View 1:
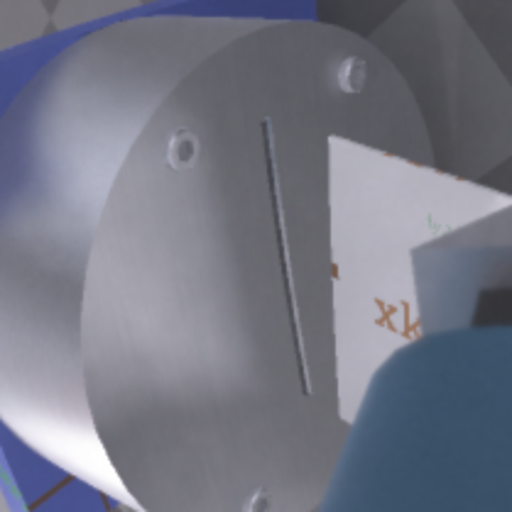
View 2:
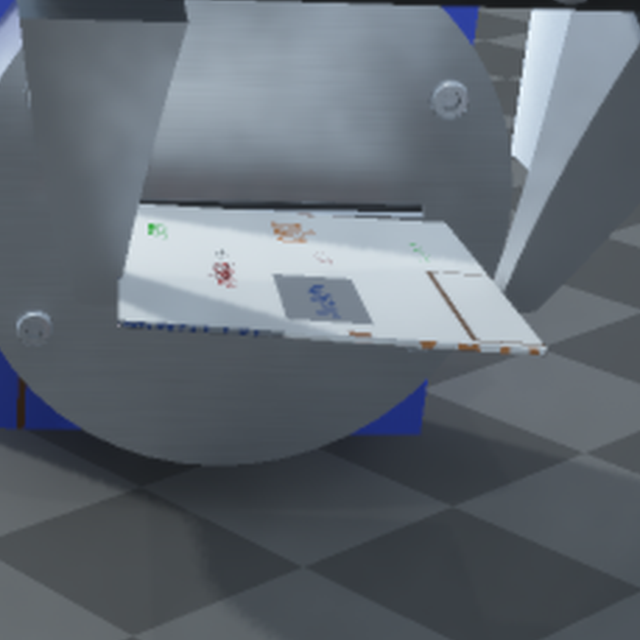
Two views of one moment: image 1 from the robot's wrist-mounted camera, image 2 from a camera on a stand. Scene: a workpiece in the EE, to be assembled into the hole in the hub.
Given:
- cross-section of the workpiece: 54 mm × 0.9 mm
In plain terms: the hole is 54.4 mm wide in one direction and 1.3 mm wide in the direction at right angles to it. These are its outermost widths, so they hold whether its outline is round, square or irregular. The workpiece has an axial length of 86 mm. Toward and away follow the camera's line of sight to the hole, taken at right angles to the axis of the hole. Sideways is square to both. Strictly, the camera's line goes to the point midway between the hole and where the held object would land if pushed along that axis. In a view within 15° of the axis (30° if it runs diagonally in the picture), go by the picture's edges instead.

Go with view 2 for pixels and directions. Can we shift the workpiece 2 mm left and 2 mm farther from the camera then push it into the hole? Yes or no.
No. Swing the workpiece's tail end 8.4 degrees farther from the camera, pivoting on its tip. Then make that move, and slide it straight in.

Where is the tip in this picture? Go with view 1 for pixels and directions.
[334, 288]

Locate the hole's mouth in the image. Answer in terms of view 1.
[286, 268]

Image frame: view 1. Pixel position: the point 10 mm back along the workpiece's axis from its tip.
[377, 308]

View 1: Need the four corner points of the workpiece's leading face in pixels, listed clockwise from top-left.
[328, 144], [332, 143], [342, 408], [338, 411]

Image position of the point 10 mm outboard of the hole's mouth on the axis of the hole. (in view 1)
[329, 279]

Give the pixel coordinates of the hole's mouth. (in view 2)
[266, 207]

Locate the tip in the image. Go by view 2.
[282, 215]

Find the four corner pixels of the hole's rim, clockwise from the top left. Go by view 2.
[116, 201], [417, 206], [416, 213], [116, 208]

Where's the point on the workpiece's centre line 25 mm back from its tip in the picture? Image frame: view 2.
[293, 244]

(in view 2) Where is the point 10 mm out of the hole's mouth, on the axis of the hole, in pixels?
[275, 224]

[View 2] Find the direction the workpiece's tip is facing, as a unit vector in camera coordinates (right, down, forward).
[0.09, -0.34, 0.94]

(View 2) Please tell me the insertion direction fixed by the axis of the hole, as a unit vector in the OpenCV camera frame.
[0.01, -0.45, 0.89]

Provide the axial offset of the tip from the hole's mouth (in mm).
13

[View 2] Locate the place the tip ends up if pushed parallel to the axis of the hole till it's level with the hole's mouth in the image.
[270, 192]

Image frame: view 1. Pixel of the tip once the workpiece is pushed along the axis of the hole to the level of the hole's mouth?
[275, 272]
